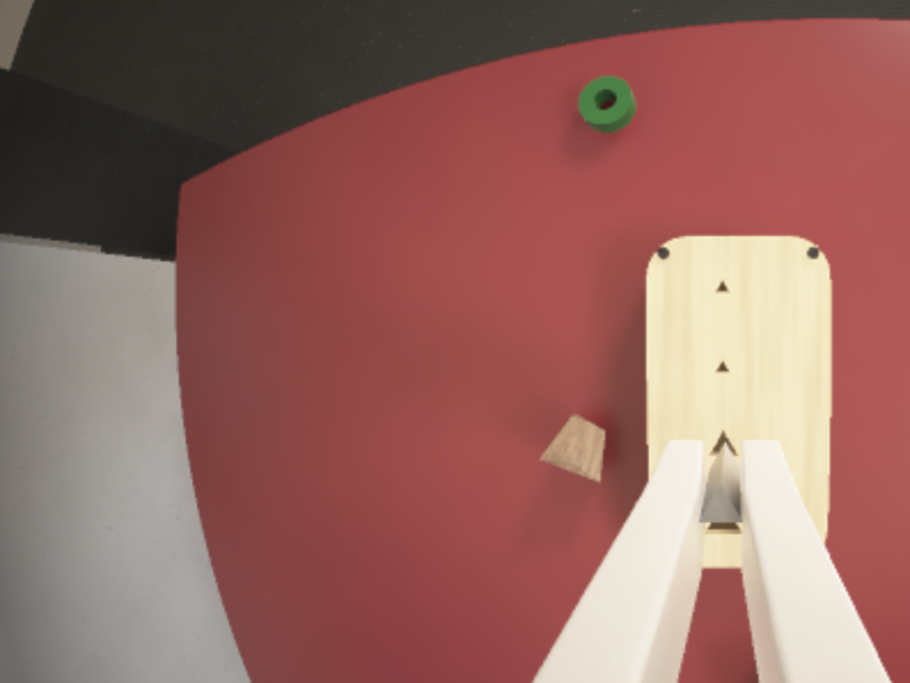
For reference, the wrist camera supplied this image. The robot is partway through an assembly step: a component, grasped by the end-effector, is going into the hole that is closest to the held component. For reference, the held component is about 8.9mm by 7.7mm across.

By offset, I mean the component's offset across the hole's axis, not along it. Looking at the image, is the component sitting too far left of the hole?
No
